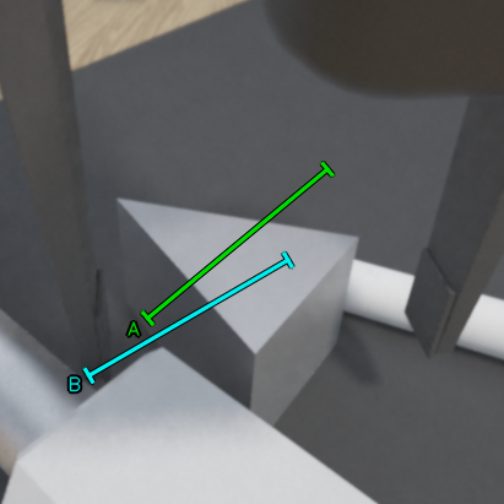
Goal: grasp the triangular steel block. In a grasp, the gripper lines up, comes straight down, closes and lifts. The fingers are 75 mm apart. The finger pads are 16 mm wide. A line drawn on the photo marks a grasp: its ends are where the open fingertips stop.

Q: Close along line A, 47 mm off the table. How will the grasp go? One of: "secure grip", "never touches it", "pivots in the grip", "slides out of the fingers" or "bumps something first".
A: never touches it
